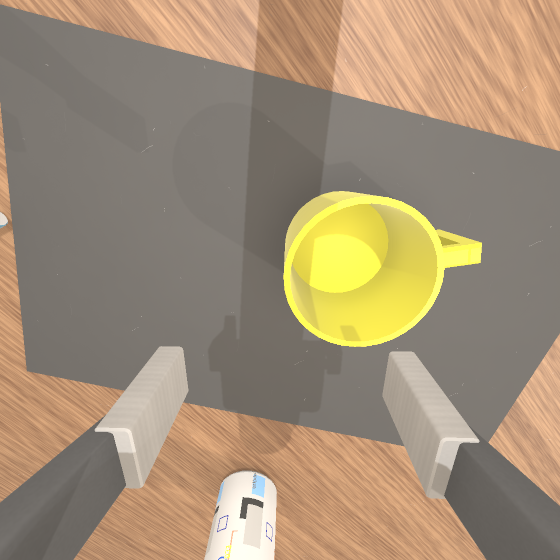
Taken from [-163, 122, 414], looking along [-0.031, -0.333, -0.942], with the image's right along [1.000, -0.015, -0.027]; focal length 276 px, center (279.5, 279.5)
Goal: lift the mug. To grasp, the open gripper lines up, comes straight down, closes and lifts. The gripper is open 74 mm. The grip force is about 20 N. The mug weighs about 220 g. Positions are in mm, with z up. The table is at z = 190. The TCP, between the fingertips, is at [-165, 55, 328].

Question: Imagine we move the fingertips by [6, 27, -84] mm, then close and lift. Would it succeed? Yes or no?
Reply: Yes

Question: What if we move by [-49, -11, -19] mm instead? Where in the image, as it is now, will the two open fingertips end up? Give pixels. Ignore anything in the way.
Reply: [98, 363] and [259, 367]

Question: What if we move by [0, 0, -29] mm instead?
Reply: [207, 331] and [364, 334]

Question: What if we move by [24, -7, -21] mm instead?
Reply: [256, 353] and [421, 357]

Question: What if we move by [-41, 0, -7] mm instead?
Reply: [91, 358] and [274, 362]
